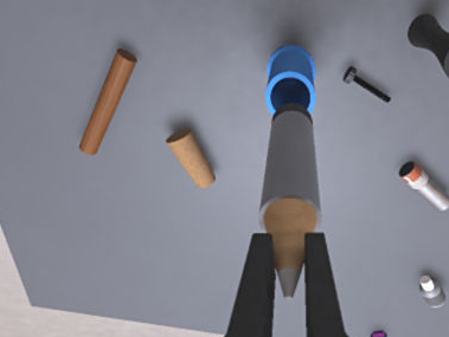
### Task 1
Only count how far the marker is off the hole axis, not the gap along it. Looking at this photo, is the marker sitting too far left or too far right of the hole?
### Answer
It's sitting too far right.
